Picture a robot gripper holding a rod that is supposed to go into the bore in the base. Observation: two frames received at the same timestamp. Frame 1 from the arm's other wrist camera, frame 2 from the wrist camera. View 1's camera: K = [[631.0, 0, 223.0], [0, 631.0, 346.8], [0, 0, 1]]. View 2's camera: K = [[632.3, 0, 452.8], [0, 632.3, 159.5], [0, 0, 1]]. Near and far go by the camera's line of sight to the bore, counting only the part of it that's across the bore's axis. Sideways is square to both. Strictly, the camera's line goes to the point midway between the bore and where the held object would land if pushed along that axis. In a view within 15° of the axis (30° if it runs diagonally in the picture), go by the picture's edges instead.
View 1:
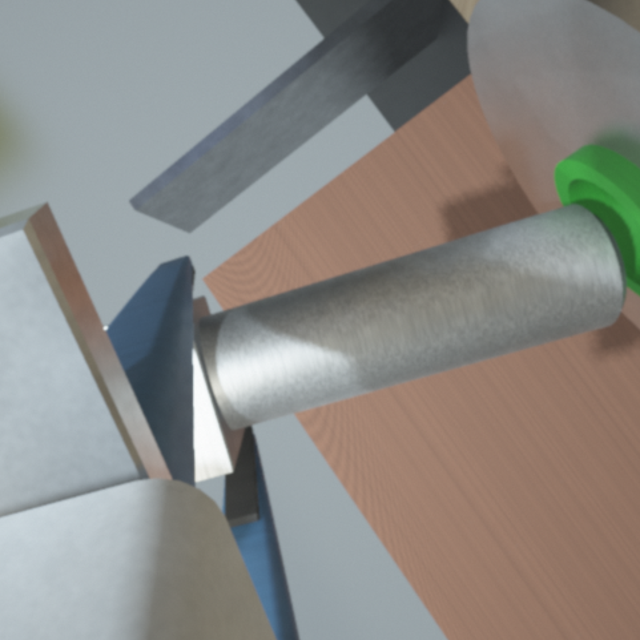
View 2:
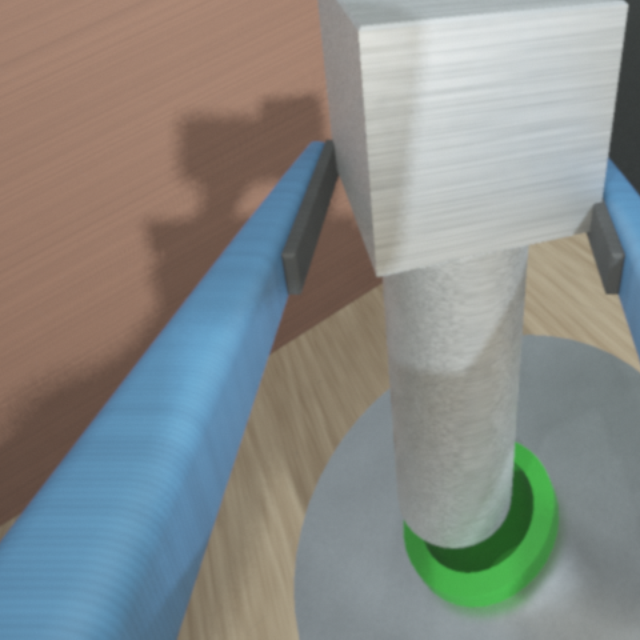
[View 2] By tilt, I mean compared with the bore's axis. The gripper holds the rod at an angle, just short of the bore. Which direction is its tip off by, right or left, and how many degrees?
Left, 18 degrees
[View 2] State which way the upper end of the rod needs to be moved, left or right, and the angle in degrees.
Left, 18 degrees
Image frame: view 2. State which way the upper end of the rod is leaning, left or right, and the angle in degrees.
Right, 18 degrees
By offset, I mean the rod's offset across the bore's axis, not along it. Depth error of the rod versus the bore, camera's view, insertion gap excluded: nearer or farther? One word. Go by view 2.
farther
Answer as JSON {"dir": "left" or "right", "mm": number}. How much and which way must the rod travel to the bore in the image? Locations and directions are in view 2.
{"dir": "right", "mm": 3.0}
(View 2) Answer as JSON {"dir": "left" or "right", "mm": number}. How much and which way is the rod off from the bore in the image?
{"dir": "left", "mm": 3.0}
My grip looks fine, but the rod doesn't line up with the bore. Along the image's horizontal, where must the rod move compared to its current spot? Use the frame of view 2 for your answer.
To the right of it.
